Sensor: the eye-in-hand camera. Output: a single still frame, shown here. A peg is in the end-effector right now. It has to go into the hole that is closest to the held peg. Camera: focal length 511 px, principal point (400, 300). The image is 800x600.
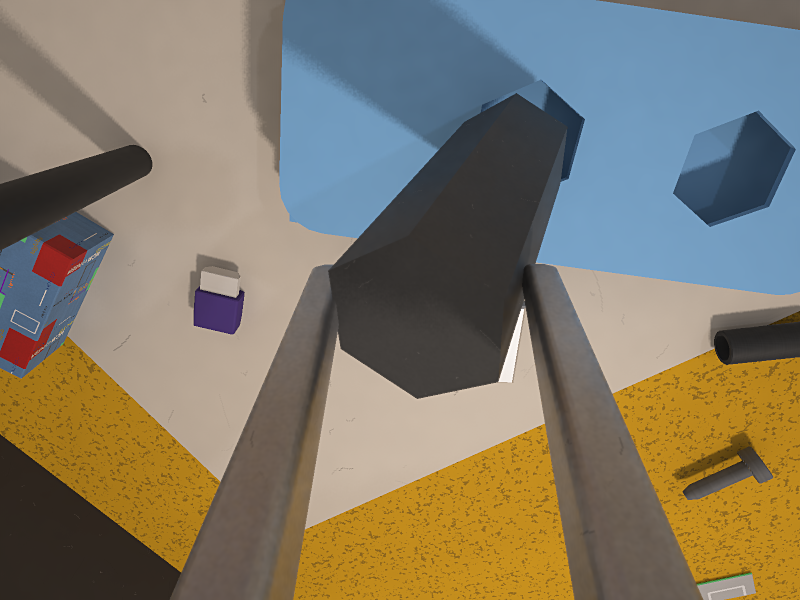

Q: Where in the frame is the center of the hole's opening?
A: (526, 142)
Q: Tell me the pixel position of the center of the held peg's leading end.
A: (512, 153)
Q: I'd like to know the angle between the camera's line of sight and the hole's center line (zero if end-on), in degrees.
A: 14 degrees
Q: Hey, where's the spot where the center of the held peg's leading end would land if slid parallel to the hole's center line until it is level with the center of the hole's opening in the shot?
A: (506, 146)
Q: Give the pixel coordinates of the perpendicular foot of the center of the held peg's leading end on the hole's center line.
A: (533, 149)
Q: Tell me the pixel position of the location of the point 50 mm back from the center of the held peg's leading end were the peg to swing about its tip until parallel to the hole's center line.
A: (545, 193)
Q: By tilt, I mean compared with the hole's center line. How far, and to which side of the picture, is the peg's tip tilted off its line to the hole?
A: 18° to the right
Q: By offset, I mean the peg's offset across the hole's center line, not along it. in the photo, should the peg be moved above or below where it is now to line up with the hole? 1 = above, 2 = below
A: 1
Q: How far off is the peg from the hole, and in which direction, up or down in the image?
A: 1 mm down
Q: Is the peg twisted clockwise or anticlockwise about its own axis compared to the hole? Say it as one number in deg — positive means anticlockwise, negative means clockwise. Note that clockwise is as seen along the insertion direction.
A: 9
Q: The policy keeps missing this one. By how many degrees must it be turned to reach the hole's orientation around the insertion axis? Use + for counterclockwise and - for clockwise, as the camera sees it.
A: -9°
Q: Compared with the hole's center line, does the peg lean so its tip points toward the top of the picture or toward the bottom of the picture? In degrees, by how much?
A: Up, 9 degrees
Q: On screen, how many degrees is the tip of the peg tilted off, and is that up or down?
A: 9°, up
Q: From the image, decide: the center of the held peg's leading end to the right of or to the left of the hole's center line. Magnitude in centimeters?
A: Left, 0.7 cm
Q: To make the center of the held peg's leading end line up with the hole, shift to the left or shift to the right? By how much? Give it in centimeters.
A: Right, 0.7 cm
